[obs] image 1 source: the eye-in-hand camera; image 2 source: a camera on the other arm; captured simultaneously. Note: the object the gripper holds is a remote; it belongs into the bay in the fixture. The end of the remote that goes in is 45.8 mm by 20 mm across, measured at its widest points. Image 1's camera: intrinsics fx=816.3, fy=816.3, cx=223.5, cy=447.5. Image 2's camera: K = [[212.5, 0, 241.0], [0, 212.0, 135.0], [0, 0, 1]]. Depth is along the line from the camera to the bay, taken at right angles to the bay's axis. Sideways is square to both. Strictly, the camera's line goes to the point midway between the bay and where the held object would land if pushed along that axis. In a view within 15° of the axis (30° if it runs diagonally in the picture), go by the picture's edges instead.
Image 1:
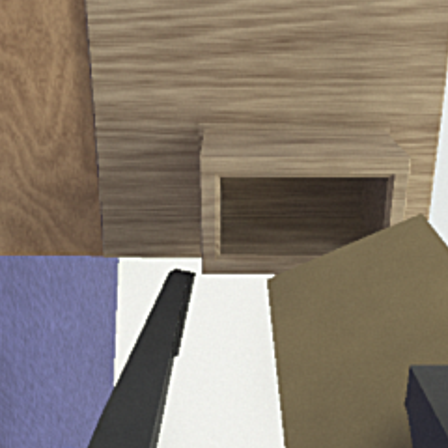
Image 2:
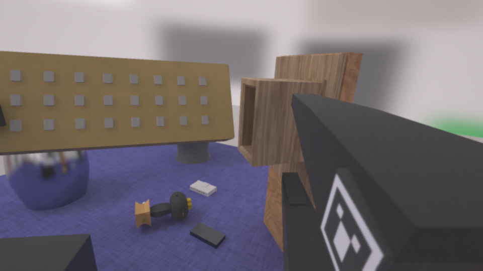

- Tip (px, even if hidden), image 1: [354, 277]
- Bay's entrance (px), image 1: [302, 218]
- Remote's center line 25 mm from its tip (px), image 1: [366, 308]
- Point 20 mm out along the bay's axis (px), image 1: [307, 237]
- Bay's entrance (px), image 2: [246, 120]
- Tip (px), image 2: [227, 104]
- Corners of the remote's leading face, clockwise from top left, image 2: [228, 66], [234, 137], [226, 139], [221, 77]
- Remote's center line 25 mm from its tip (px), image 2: [188, 105]
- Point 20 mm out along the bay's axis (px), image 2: [220, 121]
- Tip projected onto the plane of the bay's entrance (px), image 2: [253, 104]
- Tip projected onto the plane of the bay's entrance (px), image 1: [346, 258]
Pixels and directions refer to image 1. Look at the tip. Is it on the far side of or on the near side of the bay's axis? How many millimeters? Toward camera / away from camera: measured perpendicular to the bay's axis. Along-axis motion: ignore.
16.3 mm to the far side
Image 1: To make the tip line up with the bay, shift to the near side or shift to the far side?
Near side
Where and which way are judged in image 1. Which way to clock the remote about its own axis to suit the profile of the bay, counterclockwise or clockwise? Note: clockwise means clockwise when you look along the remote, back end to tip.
Clockwise
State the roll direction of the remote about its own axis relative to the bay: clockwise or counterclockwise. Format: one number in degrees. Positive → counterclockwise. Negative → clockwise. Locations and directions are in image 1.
24
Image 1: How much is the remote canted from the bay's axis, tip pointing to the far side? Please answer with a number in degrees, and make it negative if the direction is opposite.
0
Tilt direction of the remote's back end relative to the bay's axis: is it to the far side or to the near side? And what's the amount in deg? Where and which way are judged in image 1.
0 degrees
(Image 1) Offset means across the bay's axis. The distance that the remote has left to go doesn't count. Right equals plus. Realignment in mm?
-8.5 mm
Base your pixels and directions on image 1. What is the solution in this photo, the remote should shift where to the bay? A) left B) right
A
